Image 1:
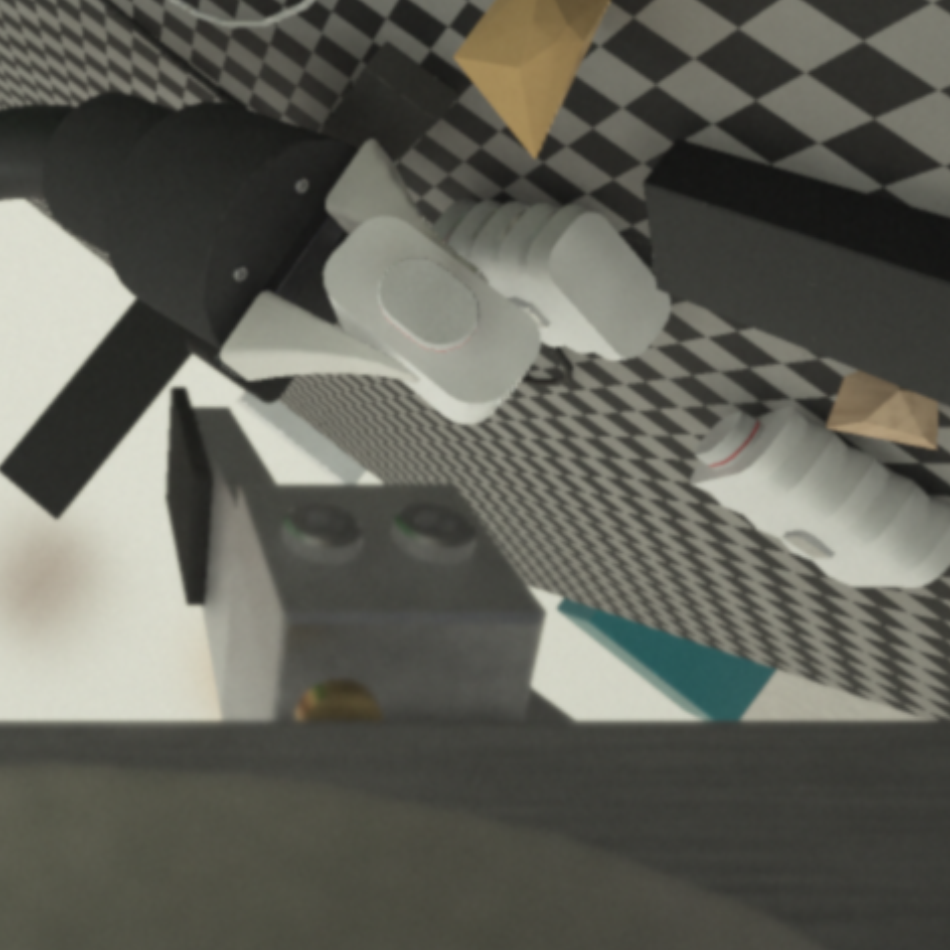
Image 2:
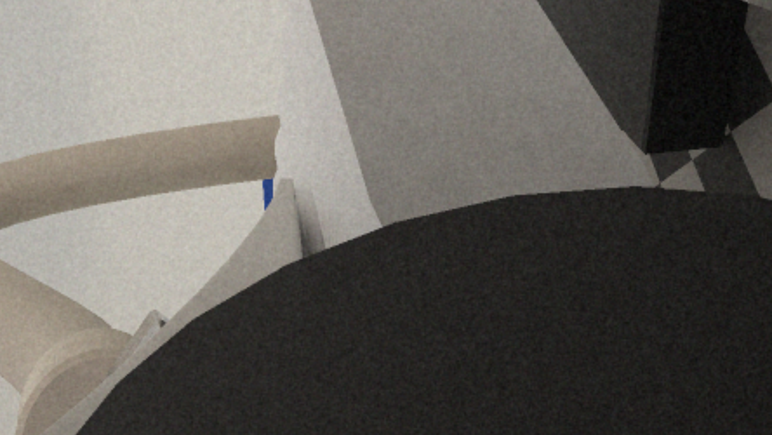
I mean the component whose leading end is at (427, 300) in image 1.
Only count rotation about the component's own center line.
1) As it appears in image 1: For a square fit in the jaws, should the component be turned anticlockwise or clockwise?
anticlockwise

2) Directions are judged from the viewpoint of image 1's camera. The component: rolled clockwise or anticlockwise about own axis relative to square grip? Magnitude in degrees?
8° clockwise

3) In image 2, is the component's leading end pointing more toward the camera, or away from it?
away
